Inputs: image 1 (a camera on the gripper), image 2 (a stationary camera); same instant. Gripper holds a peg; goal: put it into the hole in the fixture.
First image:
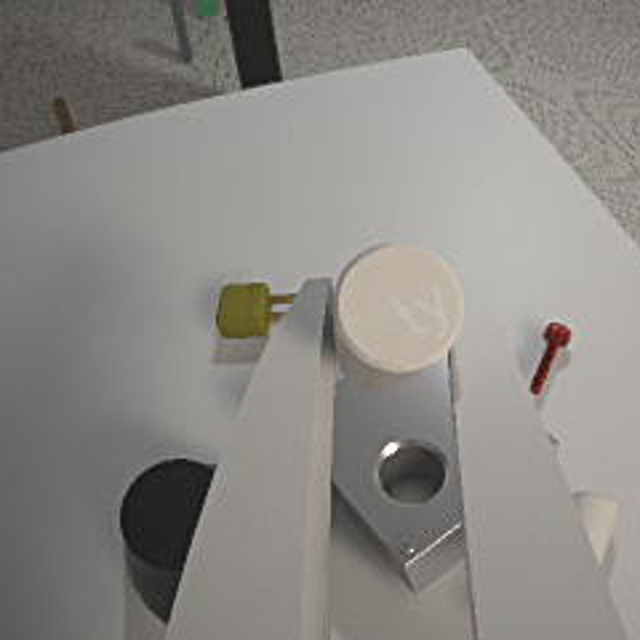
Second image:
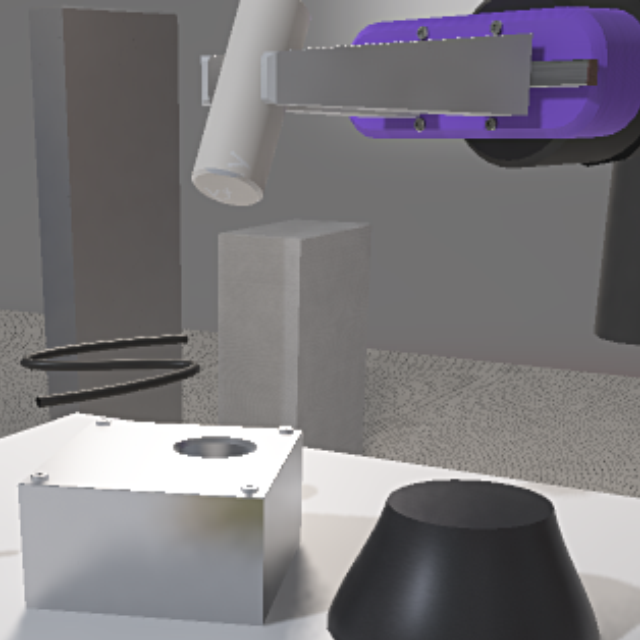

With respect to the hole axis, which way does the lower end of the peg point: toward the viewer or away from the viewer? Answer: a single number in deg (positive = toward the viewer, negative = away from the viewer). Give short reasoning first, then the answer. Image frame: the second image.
If it were straight, the peg would be seen about 86° from end-on
It's seen about 113° from end-on
Its top leans 113 - 86 = 27° away from the viewer, so its lower end points toward the viewer
Answer: 27
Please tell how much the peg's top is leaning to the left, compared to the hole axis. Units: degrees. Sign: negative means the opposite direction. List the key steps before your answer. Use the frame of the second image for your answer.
Lower end at (226, 189)
50 mm back along its center line: (265, 47)
If it were straight, that would be at (226, 19)
The difference has a component of 40.3 px to the right
At about 3.16 px/mm, that's 40.3 / 3.16 = 12.8 mm
Its top leans asin(12.8 / 50) = 15° that way, so its lower end points to the left
Answer: -15
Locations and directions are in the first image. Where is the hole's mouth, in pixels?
(411, 472)
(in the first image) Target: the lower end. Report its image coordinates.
(378, 350)
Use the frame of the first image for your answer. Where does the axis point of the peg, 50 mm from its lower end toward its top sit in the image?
(392, 318)
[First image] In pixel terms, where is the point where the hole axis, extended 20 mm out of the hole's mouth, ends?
(406, 448)
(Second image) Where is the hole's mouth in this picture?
(215, 447)
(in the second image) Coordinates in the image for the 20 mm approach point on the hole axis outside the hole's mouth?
(214, 389)
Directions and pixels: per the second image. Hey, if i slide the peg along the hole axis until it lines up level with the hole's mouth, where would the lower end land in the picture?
(226, 446)
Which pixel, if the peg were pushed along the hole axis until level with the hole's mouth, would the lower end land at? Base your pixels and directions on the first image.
(407, 480)
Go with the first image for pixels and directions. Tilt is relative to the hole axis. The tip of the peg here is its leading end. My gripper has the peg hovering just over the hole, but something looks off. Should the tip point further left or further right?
Further right.
